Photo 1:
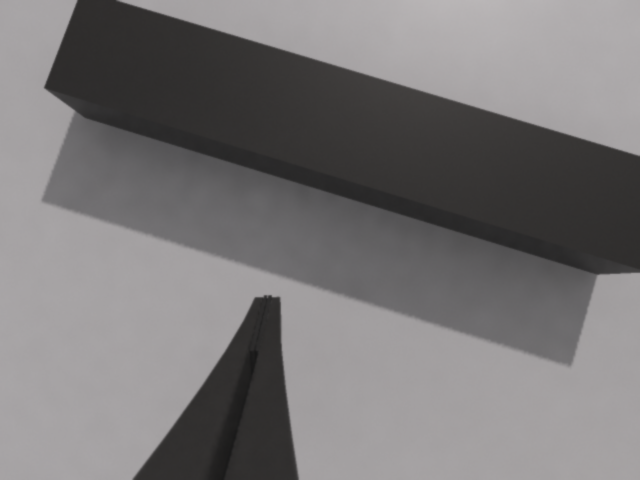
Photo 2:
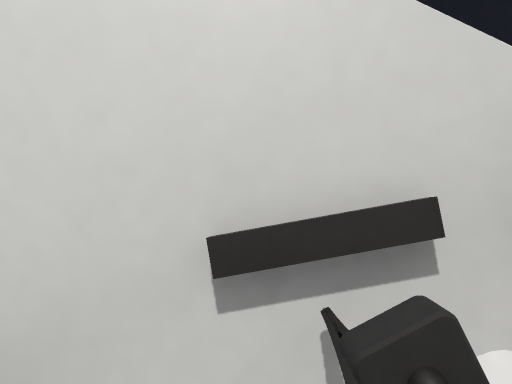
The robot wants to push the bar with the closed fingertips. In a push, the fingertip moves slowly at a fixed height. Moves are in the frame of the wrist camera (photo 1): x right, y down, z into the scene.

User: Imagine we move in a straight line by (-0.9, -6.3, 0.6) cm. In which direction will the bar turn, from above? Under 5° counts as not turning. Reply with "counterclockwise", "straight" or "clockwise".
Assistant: clockwise

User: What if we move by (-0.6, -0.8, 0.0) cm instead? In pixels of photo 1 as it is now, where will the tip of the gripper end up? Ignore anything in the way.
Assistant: (245, 277)
